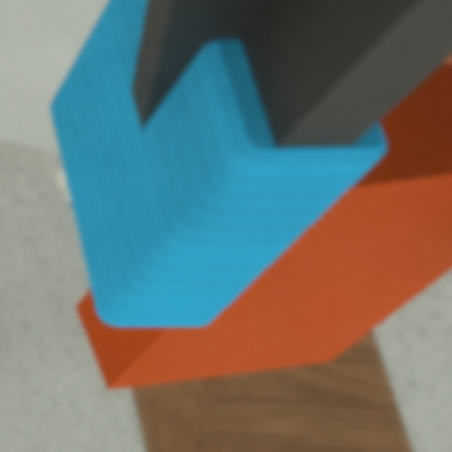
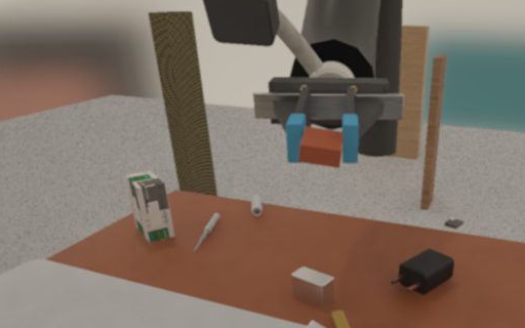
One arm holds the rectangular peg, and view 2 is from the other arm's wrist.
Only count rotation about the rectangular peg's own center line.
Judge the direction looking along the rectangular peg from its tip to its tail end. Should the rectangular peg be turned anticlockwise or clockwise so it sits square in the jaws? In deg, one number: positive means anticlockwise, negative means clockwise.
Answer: 8
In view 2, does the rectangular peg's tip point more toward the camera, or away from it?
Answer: Toward
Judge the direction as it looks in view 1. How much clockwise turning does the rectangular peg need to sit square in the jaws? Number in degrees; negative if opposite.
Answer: 8
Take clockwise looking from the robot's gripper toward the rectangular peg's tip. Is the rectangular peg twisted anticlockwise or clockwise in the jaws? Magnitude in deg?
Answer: 8° anticlockwise
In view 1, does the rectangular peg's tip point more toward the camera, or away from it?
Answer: Away
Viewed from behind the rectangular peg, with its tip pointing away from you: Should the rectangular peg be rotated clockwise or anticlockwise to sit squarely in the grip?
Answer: Clockwise
